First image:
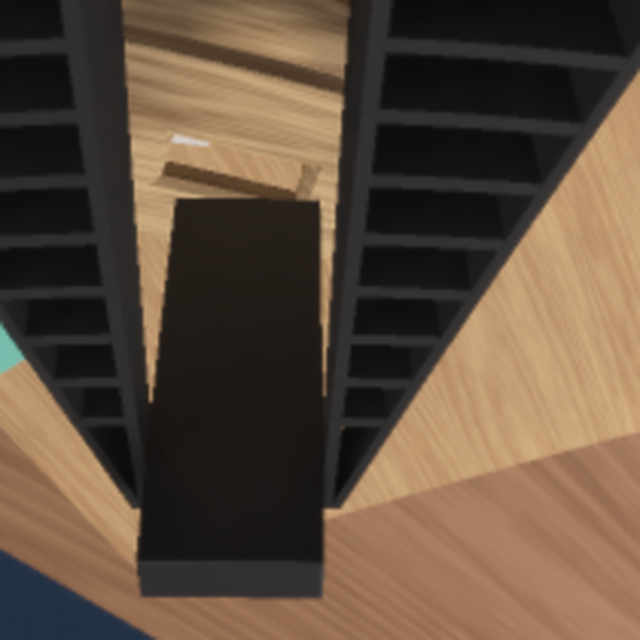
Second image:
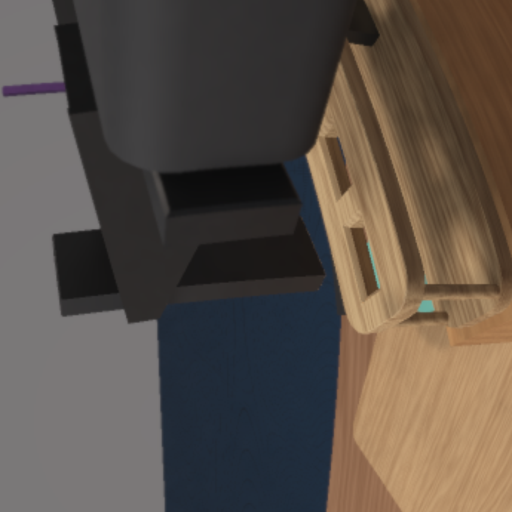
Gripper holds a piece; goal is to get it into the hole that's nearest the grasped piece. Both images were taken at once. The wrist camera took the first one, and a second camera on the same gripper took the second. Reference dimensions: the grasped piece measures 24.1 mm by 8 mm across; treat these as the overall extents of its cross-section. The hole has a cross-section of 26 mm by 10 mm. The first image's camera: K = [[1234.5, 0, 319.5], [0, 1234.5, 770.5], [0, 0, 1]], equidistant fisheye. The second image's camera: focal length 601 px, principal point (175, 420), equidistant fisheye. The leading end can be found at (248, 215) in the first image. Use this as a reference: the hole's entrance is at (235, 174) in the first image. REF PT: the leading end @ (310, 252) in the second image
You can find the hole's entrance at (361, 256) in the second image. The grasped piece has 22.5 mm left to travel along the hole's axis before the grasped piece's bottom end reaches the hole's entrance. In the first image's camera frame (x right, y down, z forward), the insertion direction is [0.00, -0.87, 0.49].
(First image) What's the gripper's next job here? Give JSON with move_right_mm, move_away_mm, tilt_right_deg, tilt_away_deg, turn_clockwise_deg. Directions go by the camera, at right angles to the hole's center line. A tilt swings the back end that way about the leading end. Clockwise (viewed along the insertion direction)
{"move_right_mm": -2.8, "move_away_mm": 6.5, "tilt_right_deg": -1, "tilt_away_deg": -2, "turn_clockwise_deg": 16}
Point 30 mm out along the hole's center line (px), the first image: (227, 270)
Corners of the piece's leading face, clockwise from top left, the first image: (178, 199), (317, 200), (315, 232), (180, 231)
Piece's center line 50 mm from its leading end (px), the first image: (237, 426)
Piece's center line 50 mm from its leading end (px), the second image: (151, 264)
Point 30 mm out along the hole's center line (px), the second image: (279, 257)
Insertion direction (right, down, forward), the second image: [0.97, -0.12, 0.21]
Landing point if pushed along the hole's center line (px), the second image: (371, 251)
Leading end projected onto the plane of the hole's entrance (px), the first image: (252, 147)

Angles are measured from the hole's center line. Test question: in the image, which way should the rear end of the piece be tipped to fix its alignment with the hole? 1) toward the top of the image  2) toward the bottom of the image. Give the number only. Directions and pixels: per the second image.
1

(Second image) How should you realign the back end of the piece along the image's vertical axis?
Tilt it up
